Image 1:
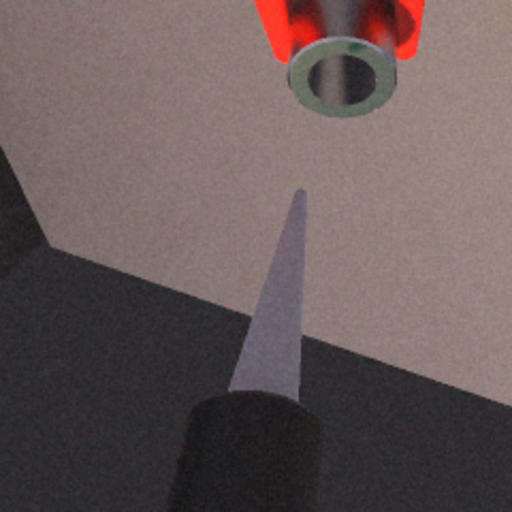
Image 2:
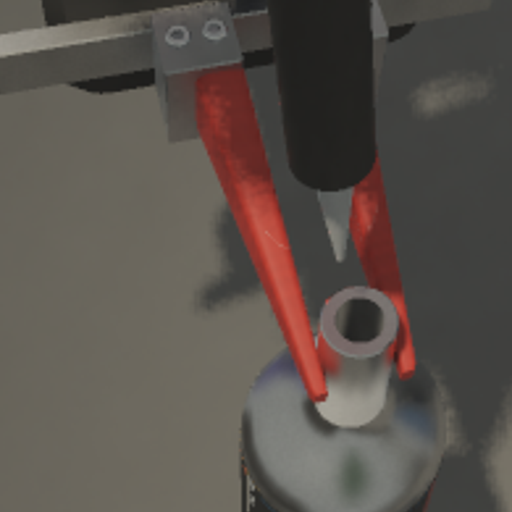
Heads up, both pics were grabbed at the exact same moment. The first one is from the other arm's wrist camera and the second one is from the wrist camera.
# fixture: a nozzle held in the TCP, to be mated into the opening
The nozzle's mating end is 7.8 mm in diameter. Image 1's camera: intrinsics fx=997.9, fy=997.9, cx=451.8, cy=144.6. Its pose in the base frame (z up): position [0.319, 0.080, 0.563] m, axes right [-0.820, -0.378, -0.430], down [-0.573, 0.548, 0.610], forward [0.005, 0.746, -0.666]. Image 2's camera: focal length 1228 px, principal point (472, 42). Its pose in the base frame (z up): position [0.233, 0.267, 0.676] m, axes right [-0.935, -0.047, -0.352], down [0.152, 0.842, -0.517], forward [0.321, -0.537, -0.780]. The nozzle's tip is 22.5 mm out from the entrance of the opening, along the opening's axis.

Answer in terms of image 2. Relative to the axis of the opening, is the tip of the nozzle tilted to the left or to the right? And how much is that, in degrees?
5.5° right

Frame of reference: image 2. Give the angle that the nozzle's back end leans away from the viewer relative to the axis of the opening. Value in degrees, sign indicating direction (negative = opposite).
-1.0

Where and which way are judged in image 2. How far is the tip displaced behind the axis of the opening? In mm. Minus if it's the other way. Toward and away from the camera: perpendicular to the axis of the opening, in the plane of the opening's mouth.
0.0

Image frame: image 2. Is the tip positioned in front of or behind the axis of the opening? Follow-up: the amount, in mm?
0.0 mm

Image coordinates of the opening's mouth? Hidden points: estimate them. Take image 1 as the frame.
(342, 80)

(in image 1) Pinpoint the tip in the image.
(301, 193)

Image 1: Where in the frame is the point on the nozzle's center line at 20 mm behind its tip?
(276, 328)

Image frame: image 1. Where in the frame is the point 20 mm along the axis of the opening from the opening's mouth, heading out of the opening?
(340, 187)

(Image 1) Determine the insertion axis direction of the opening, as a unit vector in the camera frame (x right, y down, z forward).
[-0.06, -0.72, 0.69]

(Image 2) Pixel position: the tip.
(340, 257)

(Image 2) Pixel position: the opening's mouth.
(359, 320)

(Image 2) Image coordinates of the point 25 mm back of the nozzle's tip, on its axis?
(334, 179)

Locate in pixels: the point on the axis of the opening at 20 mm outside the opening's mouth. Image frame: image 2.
(367, 267)

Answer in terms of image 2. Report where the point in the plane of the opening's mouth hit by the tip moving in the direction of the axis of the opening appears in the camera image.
(334, 317)

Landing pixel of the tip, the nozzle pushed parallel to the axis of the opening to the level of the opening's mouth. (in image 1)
(308, 71)
